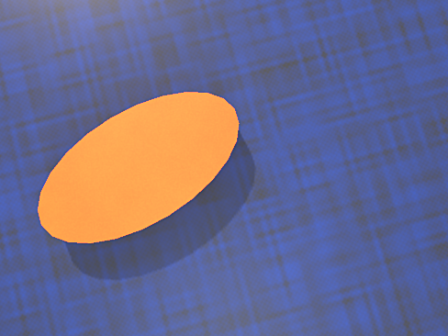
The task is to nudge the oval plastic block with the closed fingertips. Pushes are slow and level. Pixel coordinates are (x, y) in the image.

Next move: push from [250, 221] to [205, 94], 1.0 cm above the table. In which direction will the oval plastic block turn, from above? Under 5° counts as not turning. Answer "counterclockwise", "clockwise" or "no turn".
counterclockwise
